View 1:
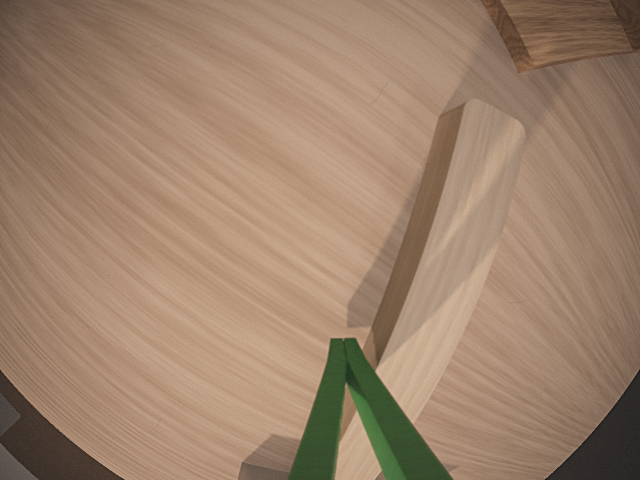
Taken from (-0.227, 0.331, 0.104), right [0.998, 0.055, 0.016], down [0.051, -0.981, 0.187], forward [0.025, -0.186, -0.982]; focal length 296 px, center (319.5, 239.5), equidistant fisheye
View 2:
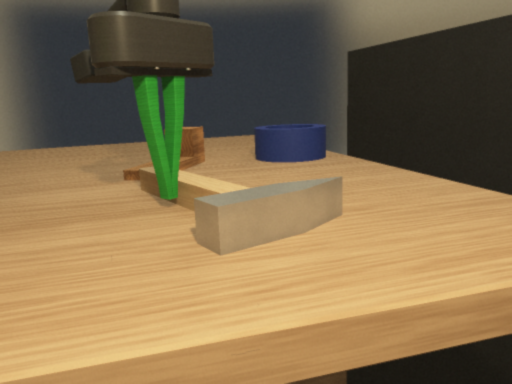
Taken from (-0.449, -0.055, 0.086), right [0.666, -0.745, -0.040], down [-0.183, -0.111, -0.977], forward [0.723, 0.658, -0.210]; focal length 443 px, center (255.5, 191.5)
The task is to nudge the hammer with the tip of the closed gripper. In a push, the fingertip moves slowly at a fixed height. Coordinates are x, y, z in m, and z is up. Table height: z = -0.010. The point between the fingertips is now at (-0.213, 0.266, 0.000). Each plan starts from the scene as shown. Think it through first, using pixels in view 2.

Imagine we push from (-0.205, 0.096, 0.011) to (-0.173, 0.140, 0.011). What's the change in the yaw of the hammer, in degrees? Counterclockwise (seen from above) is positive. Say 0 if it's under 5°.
Center of mass: (258, 209)
Path: (337, 209) to (310, 193)
Looking along the push, its line passes 0.044 m right of the center of mass.
Pushing on the right turns it counterclockwise.
Answer: 18

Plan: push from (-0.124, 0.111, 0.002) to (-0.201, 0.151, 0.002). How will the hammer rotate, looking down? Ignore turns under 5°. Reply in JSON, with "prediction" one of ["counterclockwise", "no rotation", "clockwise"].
Center of mass: (258, 209)
Path: (374, 196) to (276, 209)
Looking along the push, its line passes 0.004 m right of the center of mass.
The fingertip meets that side 32° from head-on, so it slides along it, and the force ends up right of the center of mass.
That turns it counterclockwise.
Answer: {"prediction": "counterclockwise"}

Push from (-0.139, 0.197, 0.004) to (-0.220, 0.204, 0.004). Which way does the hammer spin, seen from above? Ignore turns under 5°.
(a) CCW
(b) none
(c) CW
Center of mass: (258, 209)
Path: (280, 187) to (209, 204)
Looking along the push, its line passes 0.049 m right of the center of mass.
Pushing on the right turns it counterclockwise.
Answer: a

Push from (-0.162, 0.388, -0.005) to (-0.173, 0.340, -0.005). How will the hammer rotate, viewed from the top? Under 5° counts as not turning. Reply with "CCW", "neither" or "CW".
Center of mass: (258, 209)
Path: (140, 181) to (157, 187)
Looking along the push, its line passes 0.001 m left of the center of mass.
That leaves almost no lever to turn it.
Answer: neither

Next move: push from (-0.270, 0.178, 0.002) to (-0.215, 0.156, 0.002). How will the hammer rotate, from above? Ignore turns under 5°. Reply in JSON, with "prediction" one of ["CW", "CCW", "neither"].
Center of mass: (258, 209)
Path: (180, 225) to (258, 213)
Looking along the push, its line passes 0.001 m left of the center of mass.
That leaves almost no lever to turn it.
Answer: {"prediction": "neither"}

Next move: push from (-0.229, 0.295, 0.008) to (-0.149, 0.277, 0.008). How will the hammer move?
Center of mass: (258, 209)
Path: (135, 188) to (212, 176)
Looking along the push, its line passes 0.134 m left of the center of mass.
Pushing on the left turns it clockwise.
Answer: It slides, and turns clockwise by about 20° (seen from above).
